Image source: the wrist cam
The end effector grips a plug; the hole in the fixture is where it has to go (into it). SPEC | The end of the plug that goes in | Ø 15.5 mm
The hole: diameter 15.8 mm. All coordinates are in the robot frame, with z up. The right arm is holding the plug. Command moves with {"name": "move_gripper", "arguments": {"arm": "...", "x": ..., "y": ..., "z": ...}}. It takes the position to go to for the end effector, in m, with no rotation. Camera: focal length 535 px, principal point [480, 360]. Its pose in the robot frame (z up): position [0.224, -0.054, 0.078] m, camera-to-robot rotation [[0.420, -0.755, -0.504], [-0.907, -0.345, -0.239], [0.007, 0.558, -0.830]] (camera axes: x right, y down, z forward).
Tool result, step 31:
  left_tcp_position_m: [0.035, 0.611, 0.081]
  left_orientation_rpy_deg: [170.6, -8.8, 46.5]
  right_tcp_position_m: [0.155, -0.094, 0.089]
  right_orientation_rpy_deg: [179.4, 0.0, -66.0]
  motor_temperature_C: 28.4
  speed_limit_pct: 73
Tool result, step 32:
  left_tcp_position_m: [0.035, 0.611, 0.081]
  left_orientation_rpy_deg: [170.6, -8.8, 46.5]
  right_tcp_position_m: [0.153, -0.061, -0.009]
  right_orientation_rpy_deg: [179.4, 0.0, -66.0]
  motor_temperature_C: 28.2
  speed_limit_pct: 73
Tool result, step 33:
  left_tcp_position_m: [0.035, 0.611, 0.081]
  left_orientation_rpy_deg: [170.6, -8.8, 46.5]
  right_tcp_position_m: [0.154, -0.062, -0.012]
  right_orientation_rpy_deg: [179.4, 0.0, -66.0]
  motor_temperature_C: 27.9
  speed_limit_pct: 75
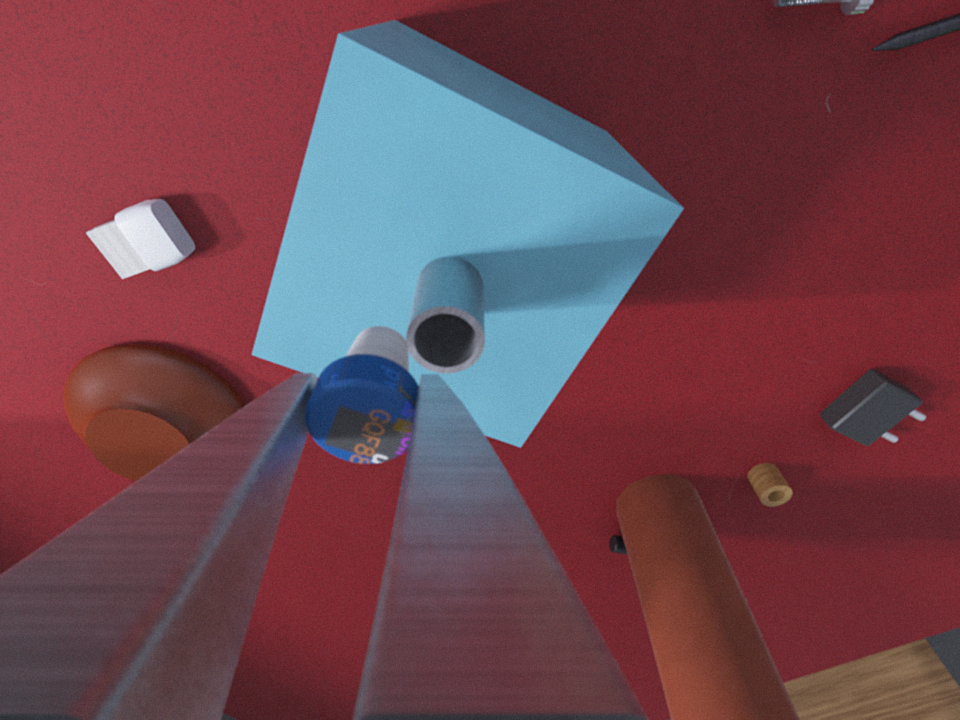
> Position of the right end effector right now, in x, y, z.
[0.154, -0.062, -0.012]
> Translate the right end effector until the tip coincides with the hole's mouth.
{"name": "move_gripper", "arguments": {"arm": "right", "x": 0.158, "y": -0.076, "z": -0.020}}
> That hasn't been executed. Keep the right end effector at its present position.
{"name": "move_gripper", "arguments": {"arm": "right", "x": 0.154, "y": -0.062, "z": -0.012}}
